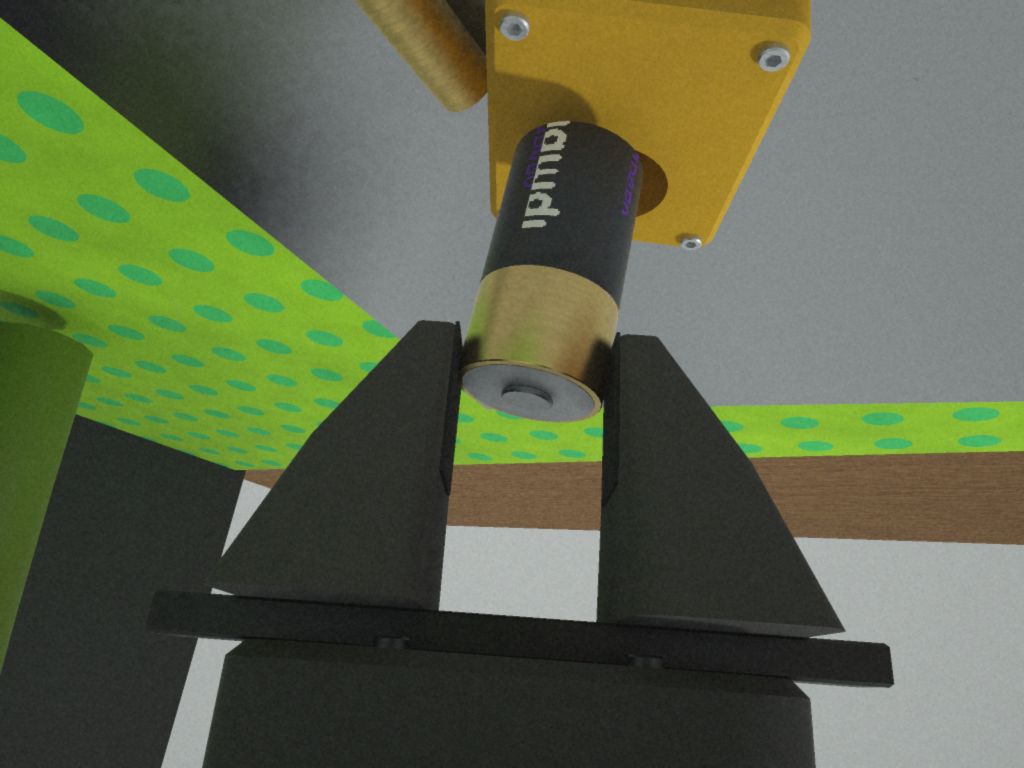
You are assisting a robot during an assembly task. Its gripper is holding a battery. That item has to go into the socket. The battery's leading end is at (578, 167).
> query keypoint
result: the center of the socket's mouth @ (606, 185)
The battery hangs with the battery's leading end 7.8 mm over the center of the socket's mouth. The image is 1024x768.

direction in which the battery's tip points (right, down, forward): [0.21, -0.90, 0.37]
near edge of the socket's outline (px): (613, 145)

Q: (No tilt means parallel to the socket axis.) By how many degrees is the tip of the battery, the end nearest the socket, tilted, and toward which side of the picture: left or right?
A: 3.8° to the right

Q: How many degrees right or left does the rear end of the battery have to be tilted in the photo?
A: 3.8° right.
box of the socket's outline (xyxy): [547, 144, 667, 220]
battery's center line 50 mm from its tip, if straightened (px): (546, 400)
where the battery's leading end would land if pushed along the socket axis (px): (582, 136)

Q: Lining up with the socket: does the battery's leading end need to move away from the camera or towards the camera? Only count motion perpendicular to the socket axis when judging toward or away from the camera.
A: away

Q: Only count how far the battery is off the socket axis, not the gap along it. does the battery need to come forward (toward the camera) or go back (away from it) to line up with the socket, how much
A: back, 15.1 mm
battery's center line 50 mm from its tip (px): (527, 395)
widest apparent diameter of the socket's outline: 121 px
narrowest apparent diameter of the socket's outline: 75 px

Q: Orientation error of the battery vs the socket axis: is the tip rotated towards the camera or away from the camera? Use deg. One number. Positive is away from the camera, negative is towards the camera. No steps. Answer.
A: 1.3

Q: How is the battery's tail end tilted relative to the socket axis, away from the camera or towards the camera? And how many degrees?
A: towards, 1.3°
